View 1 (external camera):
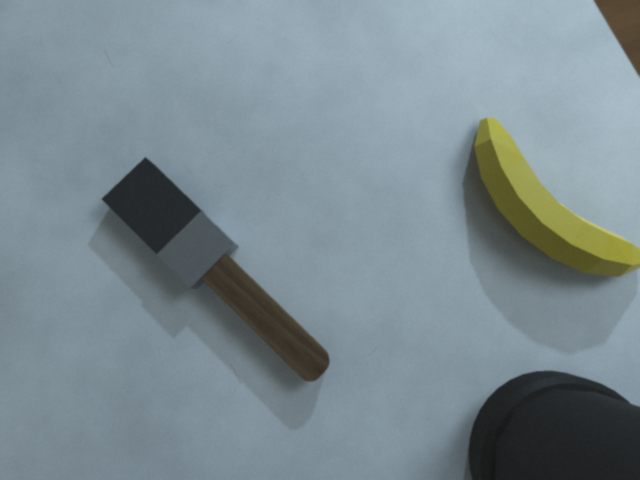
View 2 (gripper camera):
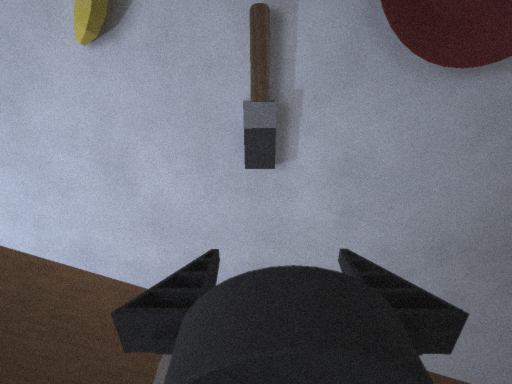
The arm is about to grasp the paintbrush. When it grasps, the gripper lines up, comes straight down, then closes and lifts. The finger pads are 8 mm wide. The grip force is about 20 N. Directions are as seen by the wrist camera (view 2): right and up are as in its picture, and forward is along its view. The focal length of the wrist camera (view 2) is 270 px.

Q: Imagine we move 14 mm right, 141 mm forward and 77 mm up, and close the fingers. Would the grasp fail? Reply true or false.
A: true

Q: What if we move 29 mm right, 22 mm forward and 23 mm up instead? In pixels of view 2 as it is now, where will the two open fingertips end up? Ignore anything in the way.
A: (267, 212) and (372, 211)

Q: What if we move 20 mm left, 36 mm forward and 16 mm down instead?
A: (198, 265) and (294, 265)

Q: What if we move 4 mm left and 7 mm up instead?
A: (211, 242) and (331, 242)

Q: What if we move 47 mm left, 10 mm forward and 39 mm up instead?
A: (143, 187) and (255, 187)

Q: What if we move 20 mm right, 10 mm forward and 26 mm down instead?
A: (254, 292) and (366, 292)

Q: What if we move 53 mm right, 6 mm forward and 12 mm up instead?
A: (309, 232) and (424, 232)

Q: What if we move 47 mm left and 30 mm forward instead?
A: (156, 244) and (255, 244)

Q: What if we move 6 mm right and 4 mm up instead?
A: (229, 248) and (349, 247)
